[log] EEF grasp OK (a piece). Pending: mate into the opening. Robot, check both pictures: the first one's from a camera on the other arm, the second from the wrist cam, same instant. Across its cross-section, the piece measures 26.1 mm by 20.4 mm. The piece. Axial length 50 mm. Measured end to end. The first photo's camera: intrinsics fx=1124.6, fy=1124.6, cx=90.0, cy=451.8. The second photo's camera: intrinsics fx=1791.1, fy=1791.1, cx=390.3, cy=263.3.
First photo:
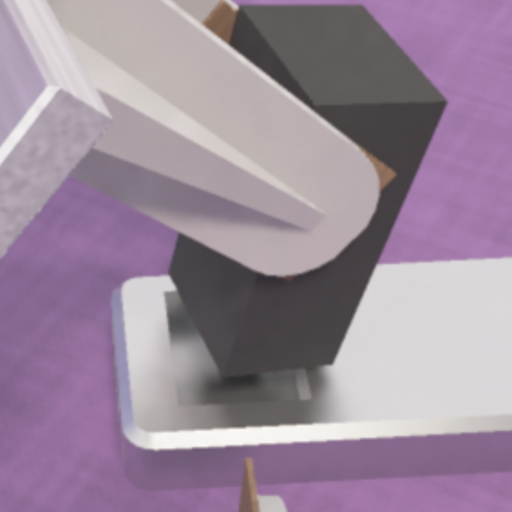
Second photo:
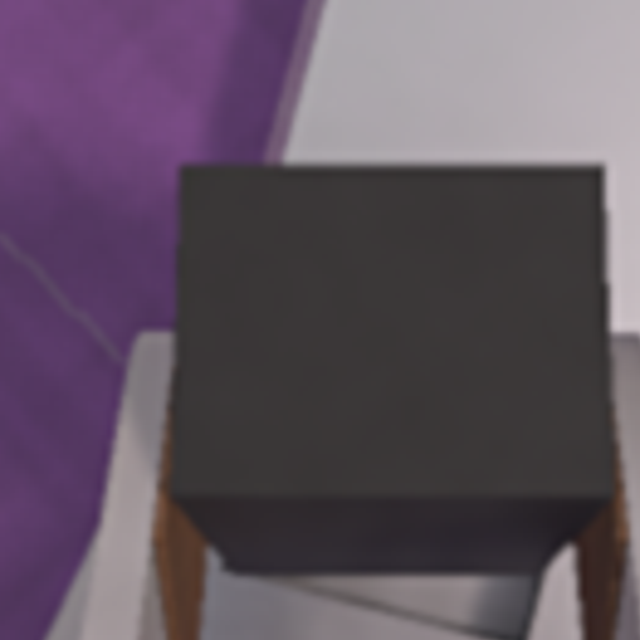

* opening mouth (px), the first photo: (234,342)
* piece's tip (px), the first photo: (248,318)
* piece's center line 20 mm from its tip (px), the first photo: (281,223)
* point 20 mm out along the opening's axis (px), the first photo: (243,253)
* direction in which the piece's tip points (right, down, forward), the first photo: [-0.16, 0.66, 0.73]
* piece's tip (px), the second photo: (387,456)
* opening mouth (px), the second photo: (404,488)
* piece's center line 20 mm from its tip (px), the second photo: (389,414)
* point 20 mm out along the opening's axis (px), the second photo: (407,501)
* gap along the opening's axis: 3 mm
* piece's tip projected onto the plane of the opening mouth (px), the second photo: (387,455)
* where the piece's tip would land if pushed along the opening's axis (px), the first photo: (246,332)
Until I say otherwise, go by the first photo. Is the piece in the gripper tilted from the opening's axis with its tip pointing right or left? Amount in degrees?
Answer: left, 10°
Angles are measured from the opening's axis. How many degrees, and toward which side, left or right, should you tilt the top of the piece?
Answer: 10 degrees, left
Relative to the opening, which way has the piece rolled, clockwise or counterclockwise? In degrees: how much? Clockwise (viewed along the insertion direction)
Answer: counterclockwise, 15°
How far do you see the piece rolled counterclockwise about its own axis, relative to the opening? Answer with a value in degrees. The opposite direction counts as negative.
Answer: 15
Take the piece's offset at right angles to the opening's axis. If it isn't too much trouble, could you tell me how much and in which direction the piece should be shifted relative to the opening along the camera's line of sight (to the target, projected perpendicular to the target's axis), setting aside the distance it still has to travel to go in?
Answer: 3 mm toward the camera
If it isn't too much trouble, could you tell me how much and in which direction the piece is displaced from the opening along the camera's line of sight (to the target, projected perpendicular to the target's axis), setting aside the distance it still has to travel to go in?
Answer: 3 mm away from the camera
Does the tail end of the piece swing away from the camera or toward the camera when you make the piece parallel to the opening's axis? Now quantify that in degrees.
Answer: toward, 4°
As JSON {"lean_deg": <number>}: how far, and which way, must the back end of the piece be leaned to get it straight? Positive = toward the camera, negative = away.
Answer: {"lean_deg": 4}
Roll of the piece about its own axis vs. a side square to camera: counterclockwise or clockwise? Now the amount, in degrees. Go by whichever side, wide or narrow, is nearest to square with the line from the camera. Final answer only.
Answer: counterclockwise, 35°
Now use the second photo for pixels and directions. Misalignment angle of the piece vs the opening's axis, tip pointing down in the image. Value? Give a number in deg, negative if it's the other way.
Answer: 11
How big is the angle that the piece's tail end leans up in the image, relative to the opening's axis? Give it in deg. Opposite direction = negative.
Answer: 11
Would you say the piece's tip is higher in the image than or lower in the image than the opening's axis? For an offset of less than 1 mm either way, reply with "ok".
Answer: higher
